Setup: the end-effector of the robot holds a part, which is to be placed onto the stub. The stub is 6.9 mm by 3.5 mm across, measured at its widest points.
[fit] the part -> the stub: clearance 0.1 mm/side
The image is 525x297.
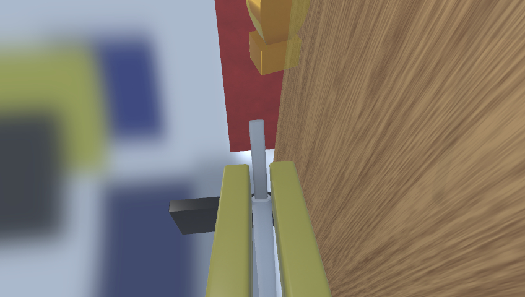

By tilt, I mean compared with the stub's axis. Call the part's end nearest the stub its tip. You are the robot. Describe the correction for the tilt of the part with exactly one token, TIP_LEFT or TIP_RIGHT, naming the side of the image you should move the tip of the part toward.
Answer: TIP_RIGHT
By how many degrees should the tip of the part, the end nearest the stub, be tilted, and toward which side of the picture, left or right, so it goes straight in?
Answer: 2.8° to the right
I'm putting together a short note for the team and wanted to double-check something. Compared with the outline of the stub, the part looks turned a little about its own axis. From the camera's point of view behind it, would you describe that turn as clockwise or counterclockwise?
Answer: Counterclockwise
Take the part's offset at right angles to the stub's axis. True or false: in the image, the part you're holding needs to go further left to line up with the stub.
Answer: True
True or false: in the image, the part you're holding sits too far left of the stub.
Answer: False
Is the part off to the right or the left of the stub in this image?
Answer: The right
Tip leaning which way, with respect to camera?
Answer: Away from the camera.
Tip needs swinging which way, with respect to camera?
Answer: Toward the camera.
